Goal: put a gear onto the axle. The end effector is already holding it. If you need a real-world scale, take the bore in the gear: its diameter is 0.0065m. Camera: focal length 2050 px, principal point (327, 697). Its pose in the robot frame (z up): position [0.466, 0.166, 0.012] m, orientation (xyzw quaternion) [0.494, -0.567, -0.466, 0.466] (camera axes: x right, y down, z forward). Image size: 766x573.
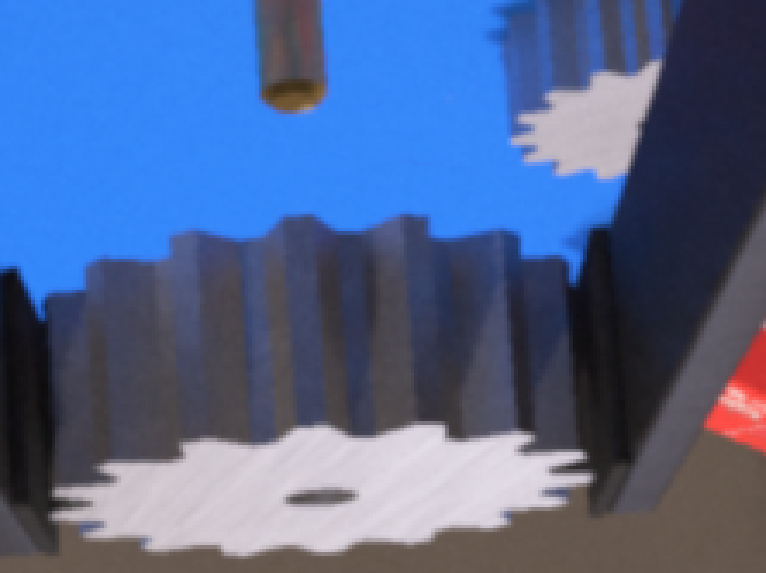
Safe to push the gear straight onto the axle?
Yes. It's lined up and straight, so guide it straight on.
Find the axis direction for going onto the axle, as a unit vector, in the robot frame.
[0.00, 0.00, -1.00]
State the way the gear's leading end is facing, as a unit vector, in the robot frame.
[0.00, 0.00, -1.00]
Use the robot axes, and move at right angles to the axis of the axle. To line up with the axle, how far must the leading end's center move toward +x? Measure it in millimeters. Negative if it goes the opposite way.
+0.1
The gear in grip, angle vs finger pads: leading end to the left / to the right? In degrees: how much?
0.1 deg right
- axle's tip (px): (294, 103)
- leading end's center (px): (308, 312)
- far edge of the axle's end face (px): (295, 113)
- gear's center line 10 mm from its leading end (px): (316, 422)
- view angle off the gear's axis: 71.9 deg
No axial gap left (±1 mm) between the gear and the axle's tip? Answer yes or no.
no
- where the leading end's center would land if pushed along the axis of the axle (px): (294, 104)
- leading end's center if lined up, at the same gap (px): (308, 312)
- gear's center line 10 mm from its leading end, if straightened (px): (316, 422)
